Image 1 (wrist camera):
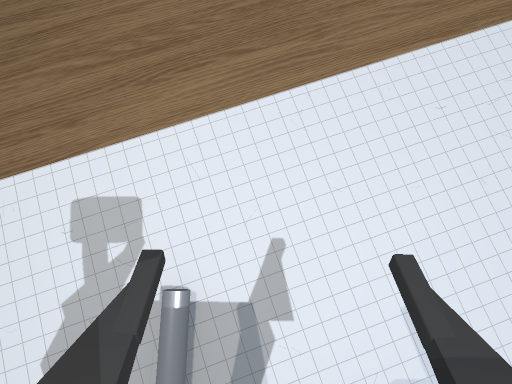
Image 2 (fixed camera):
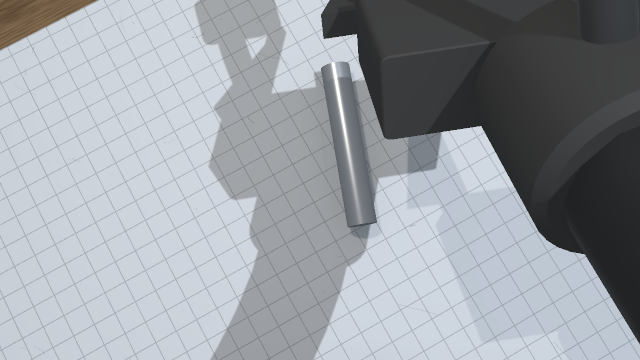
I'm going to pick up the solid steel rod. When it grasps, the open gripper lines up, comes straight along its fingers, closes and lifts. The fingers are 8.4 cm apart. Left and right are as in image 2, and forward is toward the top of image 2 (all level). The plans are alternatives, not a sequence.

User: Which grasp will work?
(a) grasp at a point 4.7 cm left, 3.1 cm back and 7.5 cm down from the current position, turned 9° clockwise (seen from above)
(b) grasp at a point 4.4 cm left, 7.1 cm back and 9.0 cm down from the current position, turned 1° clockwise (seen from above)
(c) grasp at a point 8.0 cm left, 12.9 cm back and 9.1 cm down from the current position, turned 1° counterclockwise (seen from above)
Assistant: (b)

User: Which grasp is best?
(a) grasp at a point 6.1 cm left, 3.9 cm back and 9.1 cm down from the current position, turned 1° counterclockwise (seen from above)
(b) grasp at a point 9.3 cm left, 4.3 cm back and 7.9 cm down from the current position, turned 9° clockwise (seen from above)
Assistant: (a)

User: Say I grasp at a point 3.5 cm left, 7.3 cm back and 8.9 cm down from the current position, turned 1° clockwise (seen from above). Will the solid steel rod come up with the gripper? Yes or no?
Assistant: Yes

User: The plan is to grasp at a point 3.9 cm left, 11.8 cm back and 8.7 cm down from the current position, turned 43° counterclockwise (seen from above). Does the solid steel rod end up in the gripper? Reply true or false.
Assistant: false

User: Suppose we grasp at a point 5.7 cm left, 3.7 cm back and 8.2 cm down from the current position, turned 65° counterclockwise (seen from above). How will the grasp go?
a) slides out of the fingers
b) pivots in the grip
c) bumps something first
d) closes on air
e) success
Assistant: a
